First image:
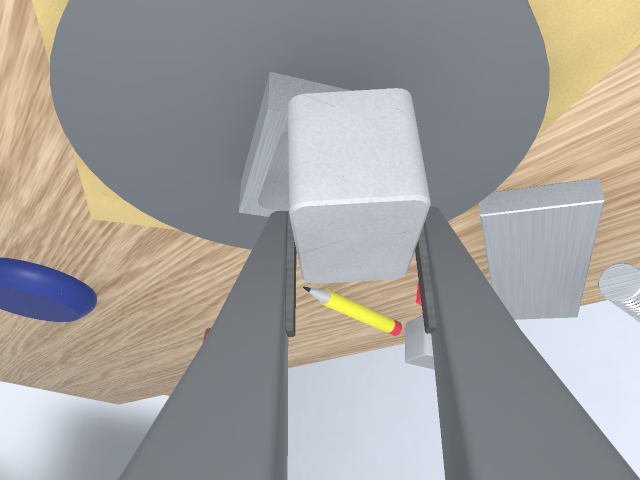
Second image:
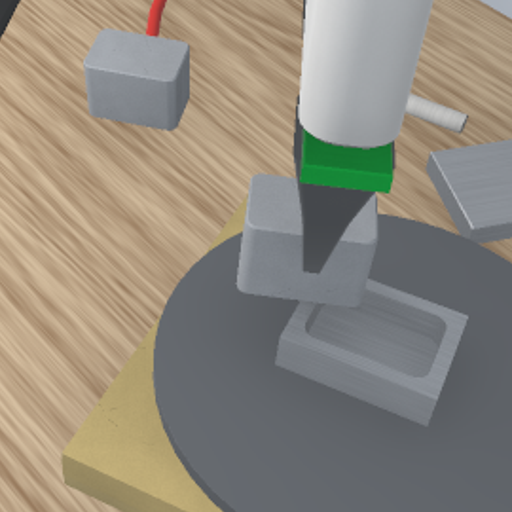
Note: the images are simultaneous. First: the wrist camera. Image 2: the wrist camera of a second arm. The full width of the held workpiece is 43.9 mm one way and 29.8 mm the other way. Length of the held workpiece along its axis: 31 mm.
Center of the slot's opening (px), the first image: (312, 179)
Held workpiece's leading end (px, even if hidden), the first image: (348, 149)
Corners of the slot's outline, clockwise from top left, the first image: (282, 126), (382, 146), (334, 219), (255, 207)
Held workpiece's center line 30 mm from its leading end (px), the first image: (356, 246)
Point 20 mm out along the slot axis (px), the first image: (313, 230)
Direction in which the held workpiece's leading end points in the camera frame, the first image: [-0.04, -0.89, 0.45]
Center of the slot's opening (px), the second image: (376, 326)
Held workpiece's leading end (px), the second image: (299, 272)
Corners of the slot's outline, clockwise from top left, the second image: (331, 276), (450, 320), (425, 382), (300, 332)
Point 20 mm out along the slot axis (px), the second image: (387, 287)
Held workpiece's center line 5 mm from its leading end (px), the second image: (301, 262)
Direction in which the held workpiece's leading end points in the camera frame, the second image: [-0.09, 0.74, 0.66]
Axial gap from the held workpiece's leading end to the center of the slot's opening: 11.0 mm
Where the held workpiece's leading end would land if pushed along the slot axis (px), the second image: (295, 293)
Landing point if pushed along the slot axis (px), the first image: (346, 118)
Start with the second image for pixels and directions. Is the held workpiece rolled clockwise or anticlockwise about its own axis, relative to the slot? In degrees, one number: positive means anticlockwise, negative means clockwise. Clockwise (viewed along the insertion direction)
+19
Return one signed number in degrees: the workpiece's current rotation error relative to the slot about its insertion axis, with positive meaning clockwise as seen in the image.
-19
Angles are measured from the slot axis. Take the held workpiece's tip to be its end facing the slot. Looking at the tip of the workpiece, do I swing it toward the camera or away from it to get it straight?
Away
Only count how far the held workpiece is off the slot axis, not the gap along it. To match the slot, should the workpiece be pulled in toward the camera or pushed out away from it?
Pulled in
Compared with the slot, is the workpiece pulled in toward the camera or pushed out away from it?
Pushed out
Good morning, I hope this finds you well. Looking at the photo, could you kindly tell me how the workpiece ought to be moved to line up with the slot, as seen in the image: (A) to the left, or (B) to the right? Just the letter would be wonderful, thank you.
B
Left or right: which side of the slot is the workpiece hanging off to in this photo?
left
